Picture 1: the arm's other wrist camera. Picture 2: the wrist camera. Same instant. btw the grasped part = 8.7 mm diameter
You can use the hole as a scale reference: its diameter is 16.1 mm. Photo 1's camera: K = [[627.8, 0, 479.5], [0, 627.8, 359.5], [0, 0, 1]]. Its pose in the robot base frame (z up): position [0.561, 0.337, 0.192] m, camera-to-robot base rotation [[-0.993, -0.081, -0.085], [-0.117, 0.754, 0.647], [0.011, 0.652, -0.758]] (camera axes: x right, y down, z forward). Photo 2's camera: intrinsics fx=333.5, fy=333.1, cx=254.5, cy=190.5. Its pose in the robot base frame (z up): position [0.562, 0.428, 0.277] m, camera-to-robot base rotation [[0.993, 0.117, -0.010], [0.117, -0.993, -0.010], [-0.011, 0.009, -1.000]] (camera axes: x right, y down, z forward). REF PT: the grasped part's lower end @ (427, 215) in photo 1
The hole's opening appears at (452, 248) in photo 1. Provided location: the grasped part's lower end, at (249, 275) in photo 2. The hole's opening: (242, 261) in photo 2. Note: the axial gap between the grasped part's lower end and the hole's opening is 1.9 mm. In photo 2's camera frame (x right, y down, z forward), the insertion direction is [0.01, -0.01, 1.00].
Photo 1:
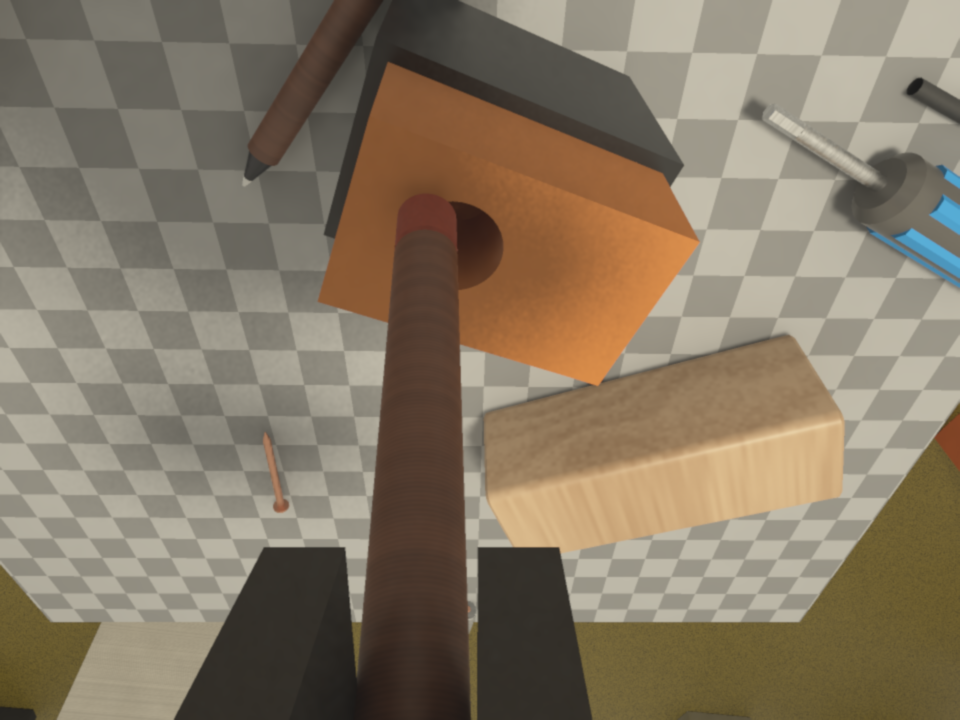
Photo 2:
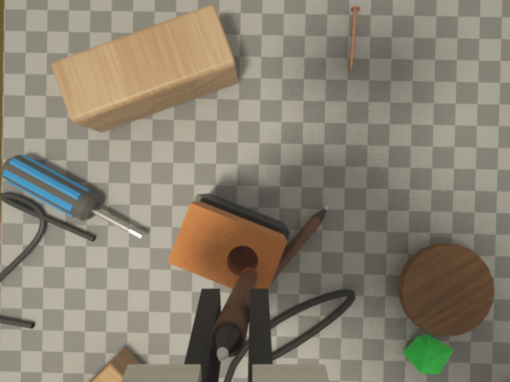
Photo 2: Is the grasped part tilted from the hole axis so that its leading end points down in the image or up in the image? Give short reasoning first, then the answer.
Leading end at (249, 275)
50 mm back along its center line: (241, 299)
If it were straight, that would be at (245, 311)
The difference has a component of 12.0 px up in the image
At about 2.76 px/mm, that's 12.0 / 2.76 = 4.3 mm
Its back end leans asin(4.3 / 50) = 5° that way, so its leading end points down in the image
So: down
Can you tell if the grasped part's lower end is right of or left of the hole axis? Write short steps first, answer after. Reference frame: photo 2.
Leading end at (249, 275), hole at (242, 261)
Gap along the axis ≈ 1.9 mm
Pushed straight in, it lands at (249, 274)
Its miss has a component of 7.0 px right
Scale that way ≈ 1.94 px/mm
Offset = 7.0 / 1.94 = 3.6 mm
So: right
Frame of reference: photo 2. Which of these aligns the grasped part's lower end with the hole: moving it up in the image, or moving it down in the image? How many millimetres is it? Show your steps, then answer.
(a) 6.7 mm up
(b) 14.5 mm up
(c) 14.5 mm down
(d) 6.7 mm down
Leading end at (249, 275), hole at (242, 261)
Gap along the axis ≈ 1.9 mm
Pushed straight in, it lands at (249, 274)
Its miss has a component of 12.9 px down in the image
Scale that way ≈ 1.93 px/mm
Offset = 12.9 / 1.93 = 6.7 mm
So: a
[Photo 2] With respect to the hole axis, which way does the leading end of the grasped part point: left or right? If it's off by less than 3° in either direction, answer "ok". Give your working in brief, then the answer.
Leading end at (249, 275)
50 mm back along its center line: (241, 299)
If it were straight, that would be at (245, 311)
The difference has a component of 4.4 px left
At about 2.77 px/mm, that's 4.4 / 2.77 = 1.6 mm
Its back end leans asin(1.6 / 50) = 2° that way, so its leading end points right
So: ok
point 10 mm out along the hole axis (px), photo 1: (451, 283)
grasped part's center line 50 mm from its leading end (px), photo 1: (418, 511)
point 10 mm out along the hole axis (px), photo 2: (241, 265)
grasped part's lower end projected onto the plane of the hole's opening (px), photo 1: (427, 209)
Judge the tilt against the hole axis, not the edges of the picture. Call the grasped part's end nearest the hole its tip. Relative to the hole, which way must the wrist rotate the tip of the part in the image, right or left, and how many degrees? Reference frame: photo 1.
Right, 2 degrees
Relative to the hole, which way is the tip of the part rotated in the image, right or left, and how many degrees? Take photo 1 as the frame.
Left, 2 degrees
